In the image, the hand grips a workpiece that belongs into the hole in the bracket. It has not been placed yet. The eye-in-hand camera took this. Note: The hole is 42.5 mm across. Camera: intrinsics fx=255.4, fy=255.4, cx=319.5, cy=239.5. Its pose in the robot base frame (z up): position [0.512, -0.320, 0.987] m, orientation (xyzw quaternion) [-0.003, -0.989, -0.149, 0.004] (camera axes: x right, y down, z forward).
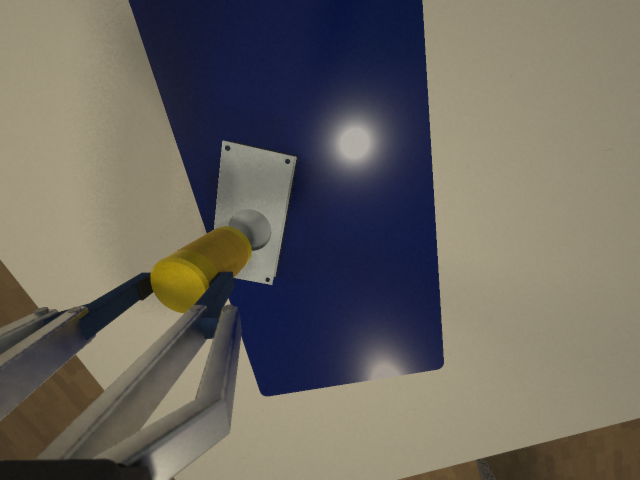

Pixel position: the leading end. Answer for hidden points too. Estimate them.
[230, 247]
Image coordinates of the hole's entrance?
[249, 230]
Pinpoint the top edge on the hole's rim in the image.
[247, 209]
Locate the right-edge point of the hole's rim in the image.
[271, 230]
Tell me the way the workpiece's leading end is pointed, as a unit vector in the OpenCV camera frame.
[0.14, -0.33, 0.93]
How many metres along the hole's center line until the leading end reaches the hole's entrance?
Can't tell exactly from this far: about 0.0150 to 0.0420 m. A closer look would settle it.
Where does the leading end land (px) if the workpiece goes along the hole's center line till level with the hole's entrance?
[242, 235]
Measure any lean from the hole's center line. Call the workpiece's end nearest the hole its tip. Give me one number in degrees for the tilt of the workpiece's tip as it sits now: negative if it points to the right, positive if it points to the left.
-8°
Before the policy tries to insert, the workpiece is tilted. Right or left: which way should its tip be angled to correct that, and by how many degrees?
Left, 8 degrees
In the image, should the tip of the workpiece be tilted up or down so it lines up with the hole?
down
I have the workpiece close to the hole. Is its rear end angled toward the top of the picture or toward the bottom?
Bottom
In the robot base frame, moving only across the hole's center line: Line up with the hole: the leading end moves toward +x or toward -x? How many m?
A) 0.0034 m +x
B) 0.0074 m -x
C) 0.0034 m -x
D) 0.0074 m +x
B
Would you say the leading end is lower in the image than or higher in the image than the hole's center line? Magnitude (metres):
0.0051 m lower
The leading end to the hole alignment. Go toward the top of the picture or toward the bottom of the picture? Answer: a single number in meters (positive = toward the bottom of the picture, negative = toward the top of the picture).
-0.0051
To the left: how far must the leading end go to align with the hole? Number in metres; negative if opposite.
-0.0074
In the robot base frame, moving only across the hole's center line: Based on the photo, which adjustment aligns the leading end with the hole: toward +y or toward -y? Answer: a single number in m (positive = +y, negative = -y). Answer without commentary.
-0.0051
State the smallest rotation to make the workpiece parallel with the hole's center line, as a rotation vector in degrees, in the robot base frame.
[3, -8, 0]
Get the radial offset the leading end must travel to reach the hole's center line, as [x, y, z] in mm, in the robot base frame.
[-7.4, -5.1, 0.0]
